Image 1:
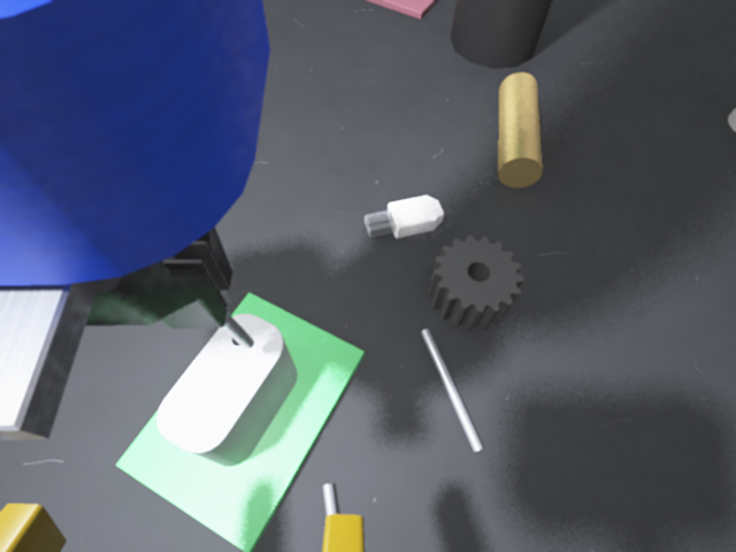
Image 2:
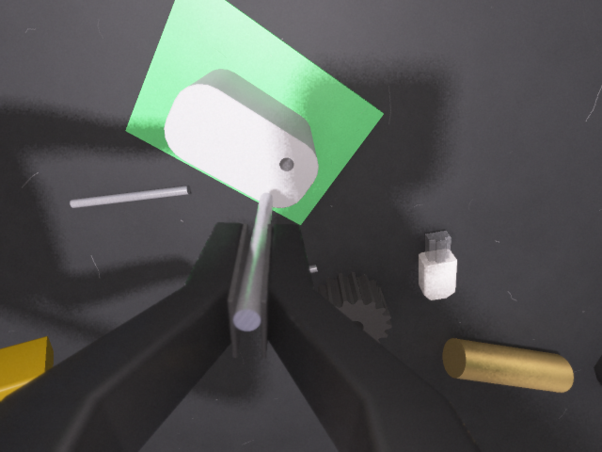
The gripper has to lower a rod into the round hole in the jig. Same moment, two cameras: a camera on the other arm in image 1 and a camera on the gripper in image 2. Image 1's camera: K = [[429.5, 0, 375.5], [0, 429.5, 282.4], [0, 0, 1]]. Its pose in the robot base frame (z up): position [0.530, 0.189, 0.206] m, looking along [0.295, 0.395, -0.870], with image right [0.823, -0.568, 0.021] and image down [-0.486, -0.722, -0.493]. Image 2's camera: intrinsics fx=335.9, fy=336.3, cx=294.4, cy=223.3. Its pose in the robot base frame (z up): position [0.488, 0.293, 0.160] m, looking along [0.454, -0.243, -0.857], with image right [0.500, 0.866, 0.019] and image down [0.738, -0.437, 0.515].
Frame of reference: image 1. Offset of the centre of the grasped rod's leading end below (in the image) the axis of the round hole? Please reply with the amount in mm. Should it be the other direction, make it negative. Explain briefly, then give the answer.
Tip at (248, 343), round hole at (238, 339)
Gap along the axis ≈ 12.2 mm
Pushed straight in, it lands at (256, 355)
Its miss has a component of 15.2 px toward the bottom of the picture
Scale that way ≈ 2.45 px/mm
Offset = 15.2 / 2.45 = 6.2 mm
Final answer: 6.2
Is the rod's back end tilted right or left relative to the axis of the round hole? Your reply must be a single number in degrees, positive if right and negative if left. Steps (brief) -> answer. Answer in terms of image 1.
Tip at (248, 343)
10 mm back along its center line: (238, 332)
If it were straight, that would be at (241, 332)
The difference has a component of 3.8 px left
At about 2.94 px/mm, that's 3.8 / 2.94 = 1.3 mm
Its back end leans asin(1.3 / 10) = 7° that way, so its tip points right
Final answer: -7
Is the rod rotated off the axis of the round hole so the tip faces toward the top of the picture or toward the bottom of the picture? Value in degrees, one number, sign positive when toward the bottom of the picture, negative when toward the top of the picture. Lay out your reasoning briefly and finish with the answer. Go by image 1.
Tip at (248, 343)
10 mm back along its center line: (238, 332)
If it were straight, that would be at (241, 332)
The difference has a component of 0.2 px toward the bottom of the picture
At about 2.75 px/mm, that's 0.2 / 2.75 = 0.1 mm
Its back end leans asin(0.1 / 10) = 1° that way, so its tip points toward the top of the picture
Final answer: -1
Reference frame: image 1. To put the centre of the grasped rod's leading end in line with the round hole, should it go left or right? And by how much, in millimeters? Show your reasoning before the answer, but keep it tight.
Tip at (248, 343), round hole at (238, 339)
Gap along the axis ≈ 12.2 mm
Pushed straight in, it lands at (256, 355)
Its miss has a component of 20.4 px right
Scale that way ≈ 2.58 px/mm
Offset = 20.4 / 2.58 = 7.9 mm
Final answer: Left, 7.9 mm
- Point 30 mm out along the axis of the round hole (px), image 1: (214, 305)
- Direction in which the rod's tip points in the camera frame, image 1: [0.11, 0.49, 0.87]
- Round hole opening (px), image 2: (286, 164)
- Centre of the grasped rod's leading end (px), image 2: (266, 198)
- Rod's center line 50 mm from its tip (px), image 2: (253, 282)
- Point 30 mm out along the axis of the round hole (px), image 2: (286, 203)
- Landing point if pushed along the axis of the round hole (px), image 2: (268, 183)
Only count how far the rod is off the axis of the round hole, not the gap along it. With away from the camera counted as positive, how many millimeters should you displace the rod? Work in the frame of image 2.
-8.0 mm
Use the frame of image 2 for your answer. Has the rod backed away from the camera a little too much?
Yes
